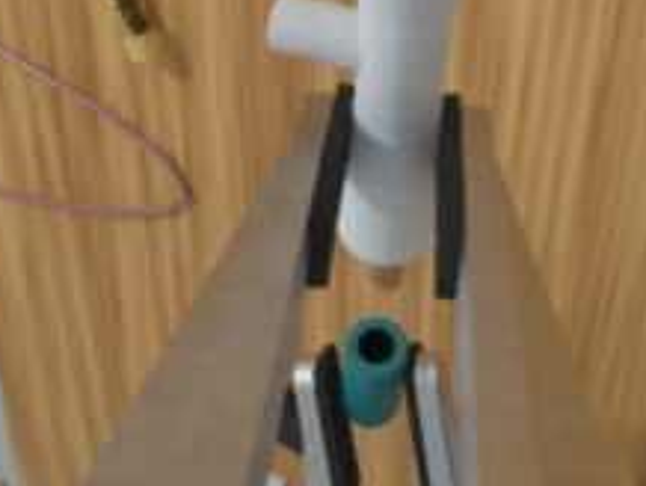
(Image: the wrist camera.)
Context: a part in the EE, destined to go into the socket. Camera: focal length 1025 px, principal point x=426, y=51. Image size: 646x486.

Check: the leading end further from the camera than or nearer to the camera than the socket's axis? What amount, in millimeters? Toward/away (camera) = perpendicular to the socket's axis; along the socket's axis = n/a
Nearer, 1.9 mm
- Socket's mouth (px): x=376, y=345
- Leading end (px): x=382, y=275
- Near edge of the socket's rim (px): x=374, y=364
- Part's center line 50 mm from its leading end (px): x=401, y=68
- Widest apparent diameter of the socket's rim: 39 px
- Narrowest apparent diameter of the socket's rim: 37 px
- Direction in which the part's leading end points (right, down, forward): [-0.08, 0.65, 0.75]
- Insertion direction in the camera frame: [-0.08, 0.65, 0.75]
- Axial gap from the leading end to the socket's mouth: 28.8 mm
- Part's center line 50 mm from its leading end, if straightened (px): x=400, y=68
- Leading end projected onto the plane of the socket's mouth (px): x=374, y=356
